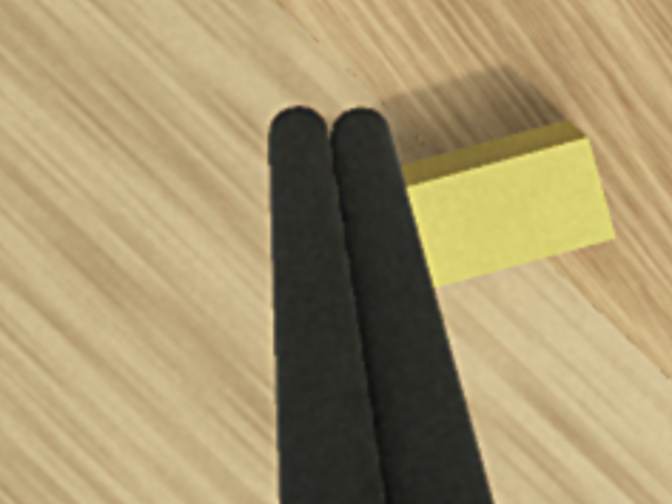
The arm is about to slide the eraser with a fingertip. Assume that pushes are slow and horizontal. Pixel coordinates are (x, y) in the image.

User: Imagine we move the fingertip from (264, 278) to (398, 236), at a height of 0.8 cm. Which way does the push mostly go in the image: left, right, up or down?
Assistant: right

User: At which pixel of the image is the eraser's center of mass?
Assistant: (468, 210)

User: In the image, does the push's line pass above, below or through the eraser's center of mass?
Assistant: Through it

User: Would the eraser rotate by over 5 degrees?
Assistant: No
